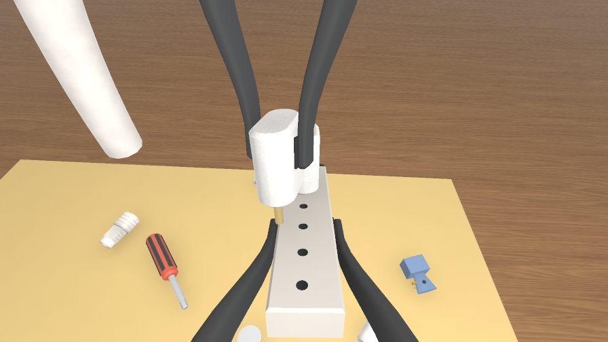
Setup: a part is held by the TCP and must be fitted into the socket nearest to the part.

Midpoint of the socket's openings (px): [303, 215]
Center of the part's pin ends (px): [284, 211]
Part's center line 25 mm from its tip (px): [281, 172]
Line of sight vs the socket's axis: 53.8°
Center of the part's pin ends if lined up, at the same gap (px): [303, 210]
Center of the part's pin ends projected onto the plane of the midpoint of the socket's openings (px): [285, 216]
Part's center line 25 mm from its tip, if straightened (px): [283, 171]
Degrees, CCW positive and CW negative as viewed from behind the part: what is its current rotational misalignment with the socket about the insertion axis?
-12.9°
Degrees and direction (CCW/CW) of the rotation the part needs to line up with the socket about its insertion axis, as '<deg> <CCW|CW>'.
12.9 CCW
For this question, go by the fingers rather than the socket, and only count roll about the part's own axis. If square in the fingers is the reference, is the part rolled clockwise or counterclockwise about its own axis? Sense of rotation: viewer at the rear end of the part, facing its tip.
Counterclockwise
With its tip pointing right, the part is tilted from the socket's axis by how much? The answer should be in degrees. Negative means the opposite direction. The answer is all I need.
+2.3
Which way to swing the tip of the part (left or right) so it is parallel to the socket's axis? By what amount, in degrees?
2.3° left
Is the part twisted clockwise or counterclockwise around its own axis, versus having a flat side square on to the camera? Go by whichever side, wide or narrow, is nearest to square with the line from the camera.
Clockwise
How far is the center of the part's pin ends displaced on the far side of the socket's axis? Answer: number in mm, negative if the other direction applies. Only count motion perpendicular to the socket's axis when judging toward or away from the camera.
0
